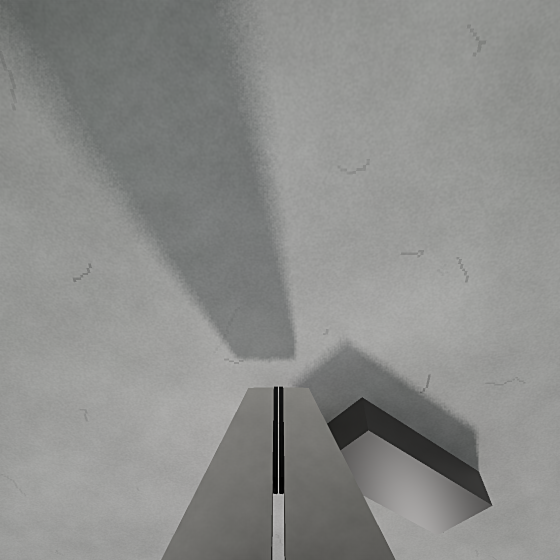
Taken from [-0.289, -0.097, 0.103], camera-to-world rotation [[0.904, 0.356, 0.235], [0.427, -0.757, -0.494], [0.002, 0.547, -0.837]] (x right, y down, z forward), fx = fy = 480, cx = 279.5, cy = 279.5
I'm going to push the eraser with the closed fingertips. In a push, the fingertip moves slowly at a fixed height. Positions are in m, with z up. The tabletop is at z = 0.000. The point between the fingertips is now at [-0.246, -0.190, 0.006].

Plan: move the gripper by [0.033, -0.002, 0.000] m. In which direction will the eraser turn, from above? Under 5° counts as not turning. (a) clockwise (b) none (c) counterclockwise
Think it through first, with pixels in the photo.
The push goes from [278, 394] to [374, 431].
In the photo, it goes mostly right.
The center of mass is at [402, 470].
The push's line passes above the center of mass.
Pushing right, above the center of mass, turns it clockwise.
Answer: a

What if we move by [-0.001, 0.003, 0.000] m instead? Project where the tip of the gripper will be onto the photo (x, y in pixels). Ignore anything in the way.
[278, 385]
